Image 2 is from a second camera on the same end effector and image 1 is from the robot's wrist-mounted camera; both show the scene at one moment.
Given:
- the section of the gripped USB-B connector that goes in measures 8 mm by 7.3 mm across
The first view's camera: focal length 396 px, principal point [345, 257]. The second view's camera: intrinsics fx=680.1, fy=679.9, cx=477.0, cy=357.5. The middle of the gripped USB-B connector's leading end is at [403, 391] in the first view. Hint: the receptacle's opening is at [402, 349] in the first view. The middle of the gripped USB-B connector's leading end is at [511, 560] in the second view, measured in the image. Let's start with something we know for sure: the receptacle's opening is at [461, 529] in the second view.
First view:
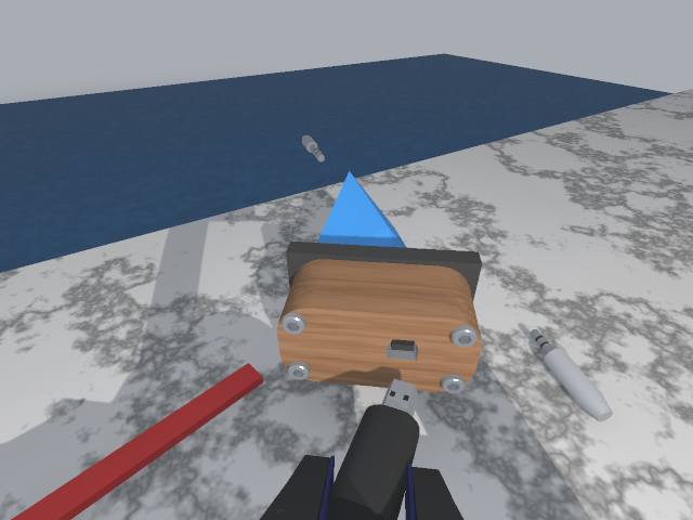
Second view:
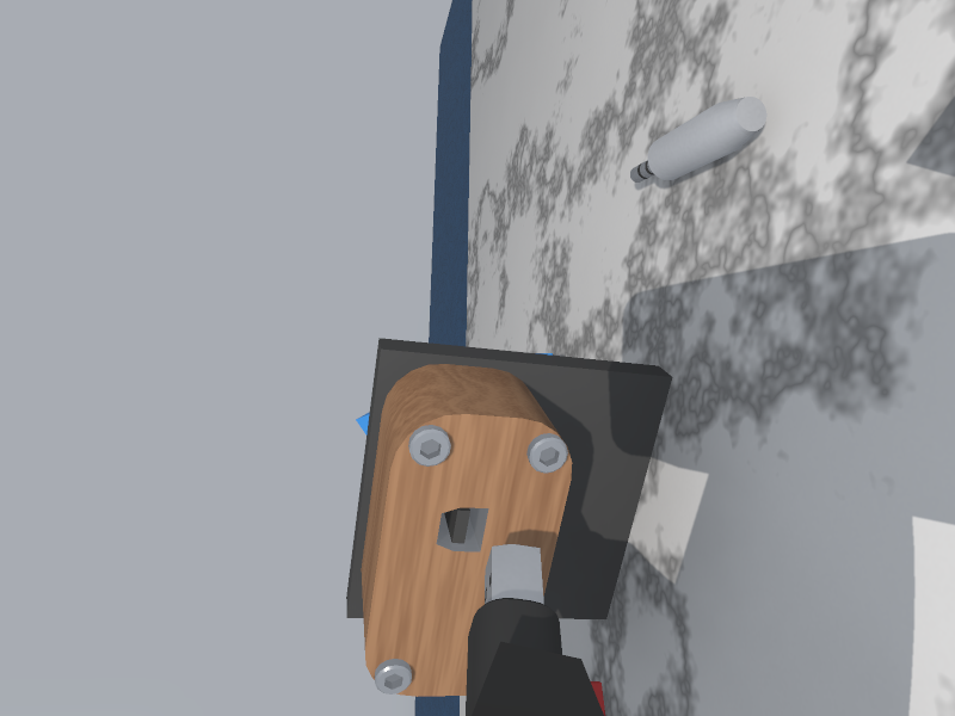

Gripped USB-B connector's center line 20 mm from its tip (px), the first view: [382, 451]
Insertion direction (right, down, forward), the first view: [0.11, -0.57, 0.82]
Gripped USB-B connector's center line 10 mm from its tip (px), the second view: [512, 615]
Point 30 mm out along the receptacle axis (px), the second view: [501, 665]
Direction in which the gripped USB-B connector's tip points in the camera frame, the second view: [0.02, -0.55, 0.84]
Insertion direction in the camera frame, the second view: [-0.19, -0.34, 0.92]
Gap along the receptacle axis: 9 mm
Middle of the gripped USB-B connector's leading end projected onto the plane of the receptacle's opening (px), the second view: [499, 528]
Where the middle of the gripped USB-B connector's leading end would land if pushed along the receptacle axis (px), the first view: [402, 365]
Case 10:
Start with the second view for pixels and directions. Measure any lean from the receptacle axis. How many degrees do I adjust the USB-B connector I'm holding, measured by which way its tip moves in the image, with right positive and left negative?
-15°
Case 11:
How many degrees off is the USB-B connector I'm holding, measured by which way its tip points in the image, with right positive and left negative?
15°
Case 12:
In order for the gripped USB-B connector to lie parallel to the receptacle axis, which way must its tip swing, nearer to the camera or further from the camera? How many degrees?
10 degrees further
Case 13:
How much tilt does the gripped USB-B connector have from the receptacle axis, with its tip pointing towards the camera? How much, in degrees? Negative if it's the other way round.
+10
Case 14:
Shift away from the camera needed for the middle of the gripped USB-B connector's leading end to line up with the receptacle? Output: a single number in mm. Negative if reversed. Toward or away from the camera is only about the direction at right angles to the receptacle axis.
-2
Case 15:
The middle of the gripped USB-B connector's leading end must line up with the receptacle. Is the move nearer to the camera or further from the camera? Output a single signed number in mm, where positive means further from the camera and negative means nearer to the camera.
-2
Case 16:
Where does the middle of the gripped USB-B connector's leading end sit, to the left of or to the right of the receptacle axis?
Right
